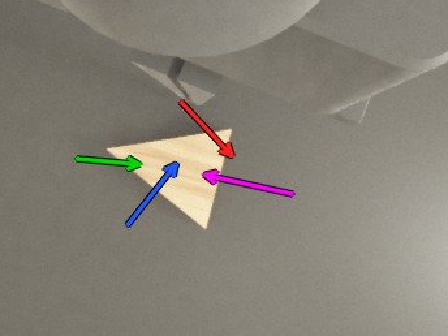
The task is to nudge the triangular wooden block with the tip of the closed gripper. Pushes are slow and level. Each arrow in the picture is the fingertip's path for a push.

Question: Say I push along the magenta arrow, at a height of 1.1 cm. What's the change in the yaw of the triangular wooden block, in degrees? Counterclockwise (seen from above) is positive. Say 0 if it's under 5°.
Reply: 0

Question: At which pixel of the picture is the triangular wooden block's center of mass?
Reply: (181, 169)

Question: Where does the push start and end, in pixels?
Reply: From (292, 193) to (205, 174)
